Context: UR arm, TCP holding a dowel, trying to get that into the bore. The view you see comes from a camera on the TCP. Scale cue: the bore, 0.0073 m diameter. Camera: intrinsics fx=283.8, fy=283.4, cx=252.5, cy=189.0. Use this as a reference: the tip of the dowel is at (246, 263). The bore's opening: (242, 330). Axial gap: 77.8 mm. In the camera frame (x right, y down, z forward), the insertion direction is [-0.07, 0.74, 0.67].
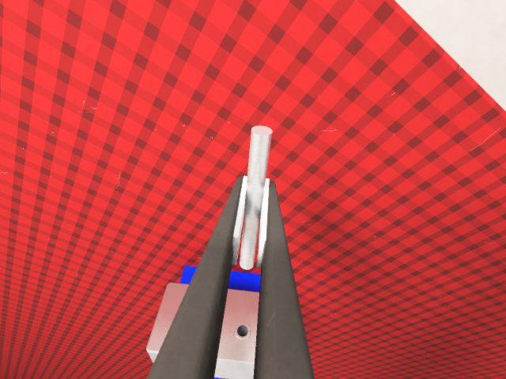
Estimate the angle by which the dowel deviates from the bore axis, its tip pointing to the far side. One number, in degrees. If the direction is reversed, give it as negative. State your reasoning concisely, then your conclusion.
If it were straight, the dowel would be seen about 33° from end-on
It's seen about 38° from end-on
Its rear end leans 38 - 33 = 5° to the far side, so its tip points to the near side
So: -5
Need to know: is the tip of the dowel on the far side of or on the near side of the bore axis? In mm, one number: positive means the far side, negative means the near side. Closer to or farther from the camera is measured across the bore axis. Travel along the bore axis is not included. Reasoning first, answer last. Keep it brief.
Tip at (246, 263), bore at (242, 330)
Gap along the axis ≈ 77.8 mm
Pushed straight in, it lands at (239, 329)
Its miss has a component of 1.5 px to the far side
Scale that way ≈ 1.57 px/mm
Offset = 1.5 / 1.57 = 1.0 mm
So: 1.0
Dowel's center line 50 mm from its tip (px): (256, 179)
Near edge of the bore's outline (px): (241, 336)
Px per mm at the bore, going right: 1.5
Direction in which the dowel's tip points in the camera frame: [-0.08, 0.79, 0.61]
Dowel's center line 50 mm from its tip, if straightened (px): (255, 186)
